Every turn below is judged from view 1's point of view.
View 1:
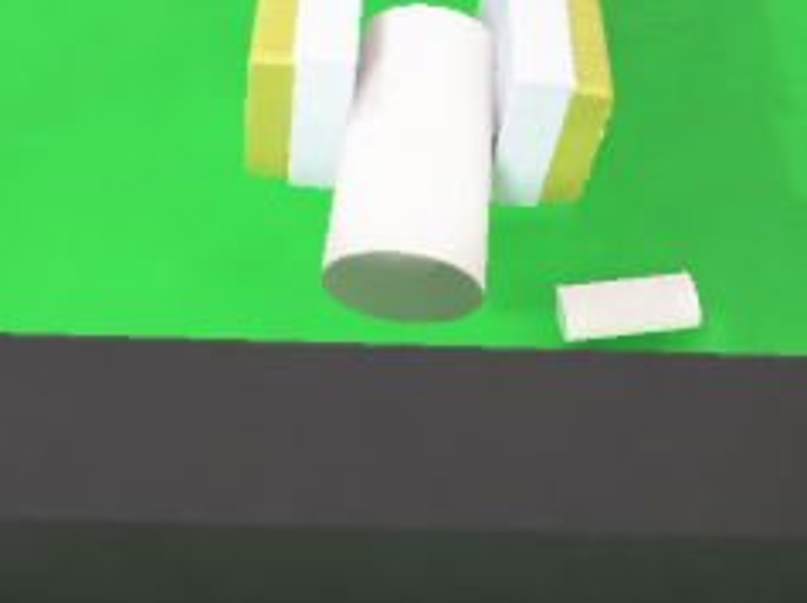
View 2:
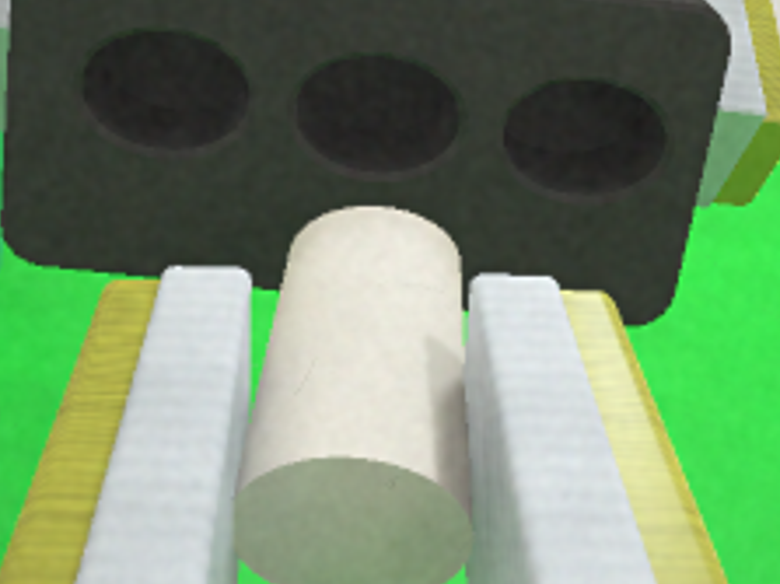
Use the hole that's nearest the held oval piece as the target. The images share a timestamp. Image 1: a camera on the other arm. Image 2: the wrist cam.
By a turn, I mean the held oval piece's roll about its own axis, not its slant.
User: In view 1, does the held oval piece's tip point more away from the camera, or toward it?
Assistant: Toward
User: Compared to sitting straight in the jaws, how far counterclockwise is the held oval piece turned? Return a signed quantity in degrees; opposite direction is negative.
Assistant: 0.0
